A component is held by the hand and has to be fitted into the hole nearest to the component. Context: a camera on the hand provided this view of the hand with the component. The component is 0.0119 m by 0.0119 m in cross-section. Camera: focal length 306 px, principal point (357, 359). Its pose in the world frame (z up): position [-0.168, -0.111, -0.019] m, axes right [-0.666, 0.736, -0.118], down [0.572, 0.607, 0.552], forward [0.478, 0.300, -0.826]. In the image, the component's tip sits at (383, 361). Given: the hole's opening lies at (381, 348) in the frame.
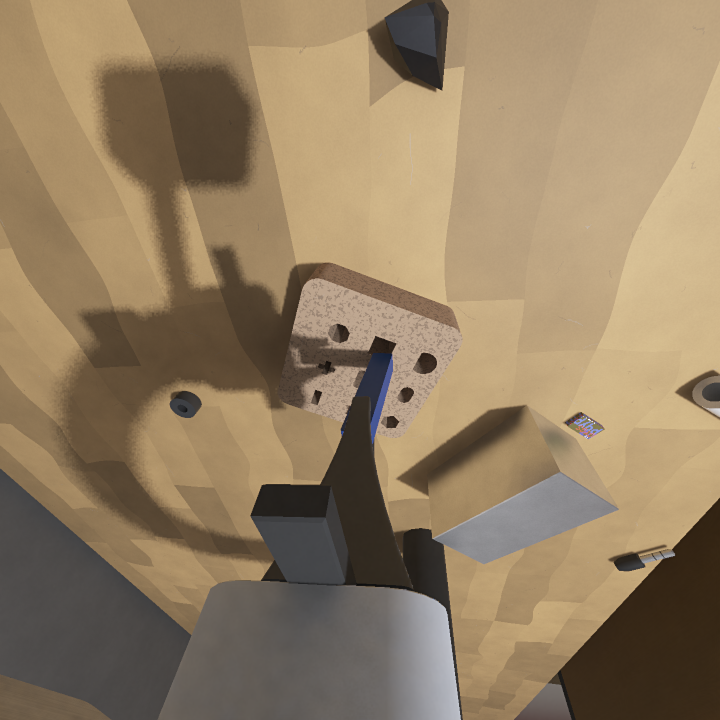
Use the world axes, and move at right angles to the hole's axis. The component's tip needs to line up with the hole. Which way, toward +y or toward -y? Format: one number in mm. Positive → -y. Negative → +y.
7

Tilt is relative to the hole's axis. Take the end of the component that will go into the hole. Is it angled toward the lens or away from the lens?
Away from the lens

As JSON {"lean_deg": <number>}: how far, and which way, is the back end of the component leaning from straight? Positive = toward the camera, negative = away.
{"lean_deg": 4}

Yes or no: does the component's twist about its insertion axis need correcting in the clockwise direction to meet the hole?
Yes

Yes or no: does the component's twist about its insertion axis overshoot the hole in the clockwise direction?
No

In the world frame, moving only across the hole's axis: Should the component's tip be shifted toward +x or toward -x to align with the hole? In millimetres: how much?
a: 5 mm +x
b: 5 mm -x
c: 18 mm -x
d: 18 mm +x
b

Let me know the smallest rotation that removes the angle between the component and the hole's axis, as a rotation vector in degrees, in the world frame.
[-8, -1, 0]

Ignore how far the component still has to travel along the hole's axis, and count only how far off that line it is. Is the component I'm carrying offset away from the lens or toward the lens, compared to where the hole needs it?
It's offset away from the lens.

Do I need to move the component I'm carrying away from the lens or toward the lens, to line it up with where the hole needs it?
I need to move it toward the lens.

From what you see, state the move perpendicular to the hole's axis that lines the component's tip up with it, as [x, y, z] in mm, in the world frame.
[-5.3, -6.7, 0.0]

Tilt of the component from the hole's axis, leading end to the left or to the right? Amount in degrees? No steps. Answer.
right, 7°

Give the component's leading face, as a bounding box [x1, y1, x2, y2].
[374, 353, 392, 369]

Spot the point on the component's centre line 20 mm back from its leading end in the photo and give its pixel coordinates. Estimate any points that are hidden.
(377, 378)

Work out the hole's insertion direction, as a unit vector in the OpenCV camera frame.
[0.12, -0.55, 0.83]

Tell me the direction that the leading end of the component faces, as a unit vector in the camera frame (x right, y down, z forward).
[0.24, -0.47, 0.85]

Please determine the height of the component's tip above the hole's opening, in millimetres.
1 mm

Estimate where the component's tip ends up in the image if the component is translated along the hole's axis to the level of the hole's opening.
(383, 360)
